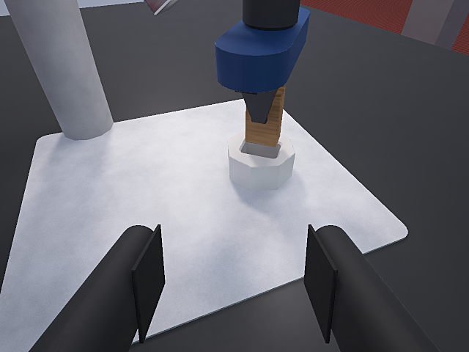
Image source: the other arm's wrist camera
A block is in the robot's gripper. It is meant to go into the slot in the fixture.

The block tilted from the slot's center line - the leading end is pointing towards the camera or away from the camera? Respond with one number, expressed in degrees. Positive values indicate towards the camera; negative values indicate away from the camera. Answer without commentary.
0
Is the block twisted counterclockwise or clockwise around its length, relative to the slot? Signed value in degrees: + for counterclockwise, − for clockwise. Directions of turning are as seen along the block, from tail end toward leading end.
0
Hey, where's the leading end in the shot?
(262, 139)
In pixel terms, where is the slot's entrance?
(261, 146)
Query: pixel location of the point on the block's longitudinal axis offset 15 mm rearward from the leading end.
(263, 127)
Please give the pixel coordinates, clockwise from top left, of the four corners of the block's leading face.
(251, 131), (279, 136), (275, 147), (245, 141)
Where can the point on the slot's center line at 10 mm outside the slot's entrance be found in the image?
(261, 139)
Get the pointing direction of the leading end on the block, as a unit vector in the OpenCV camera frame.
[0.01, 0.75, 0.67]
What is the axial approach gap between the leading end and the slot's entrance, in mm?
10.7 mm
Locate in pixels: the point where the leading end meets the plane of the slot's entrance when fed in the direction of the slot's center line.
(262, 146)
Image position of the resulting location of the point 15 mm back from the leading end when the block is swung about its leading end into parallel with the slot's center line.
(263, 127)
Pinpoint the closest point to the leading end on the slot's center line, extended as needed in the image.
(261, 139)
